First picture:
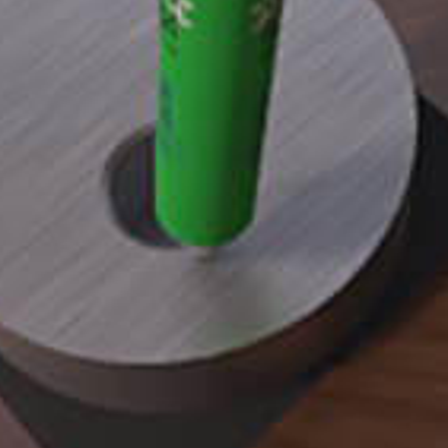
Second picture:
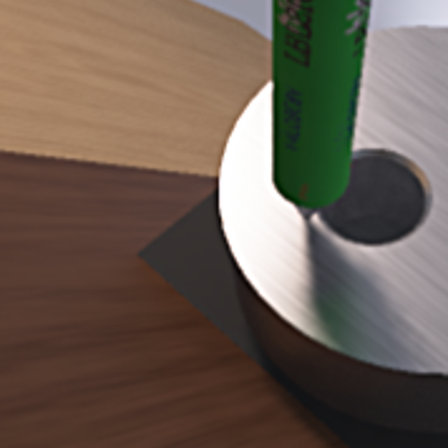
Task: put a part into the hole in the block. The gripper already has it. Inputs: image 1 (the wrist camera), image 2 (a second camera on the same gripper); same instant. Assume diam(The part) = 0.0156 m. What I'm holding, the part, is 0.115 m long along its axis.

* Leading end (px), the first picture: [200, 258]
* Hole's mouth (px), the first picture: [174, 182]
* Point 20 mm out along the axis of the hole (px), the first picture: [161, 127]
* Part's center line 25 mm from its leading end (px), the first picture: [206, 182]
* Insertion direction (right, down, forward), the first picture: [0.08, 0.51, 0.86]
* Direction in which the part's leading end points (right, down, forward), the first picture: [-0.04, 0.56, 0.82]
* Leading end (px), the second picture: [306, 217]
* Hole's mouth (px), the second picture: [372, 195]
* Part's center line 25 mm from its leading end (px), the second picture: [310, 157]
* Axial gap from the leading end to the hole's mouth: 0.3 mm
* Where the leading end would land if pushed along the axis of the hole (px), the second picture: [306, 218]
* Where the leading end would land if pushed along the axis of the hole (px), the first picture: [200, 258]
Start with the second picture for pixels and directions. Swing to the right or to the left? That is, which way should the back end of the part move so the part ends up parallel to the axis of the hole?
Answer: Left
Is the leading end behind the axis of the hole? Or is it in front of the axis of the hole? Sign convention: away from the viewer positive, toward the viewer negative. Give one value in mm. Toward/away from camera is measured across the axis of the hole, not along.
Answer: -5.3
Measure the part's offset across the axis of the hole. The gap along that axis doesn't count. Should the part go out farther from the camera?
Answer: Yes
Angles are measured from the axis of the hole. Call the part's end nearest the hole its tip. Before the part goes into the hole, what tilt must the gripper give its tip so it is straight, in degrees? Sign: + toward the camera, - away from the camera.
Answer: +7°
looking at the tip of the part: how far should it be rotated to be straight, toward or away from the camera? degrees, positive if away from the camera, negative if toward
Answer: -7°
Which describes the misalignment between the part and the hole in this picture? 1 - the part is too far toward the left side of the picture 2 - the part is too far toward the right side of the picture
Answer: 1
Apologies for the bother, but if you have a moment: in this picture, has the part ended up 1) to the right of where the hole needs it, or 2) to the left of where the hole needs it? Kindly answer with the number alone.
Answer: 2
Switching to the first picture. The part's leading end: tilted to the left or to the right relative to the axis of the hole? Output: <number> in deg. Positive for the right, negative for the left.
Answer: -8
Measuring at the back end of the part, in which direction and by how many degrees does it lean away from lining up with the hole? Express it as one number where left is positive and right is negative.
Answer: -8°
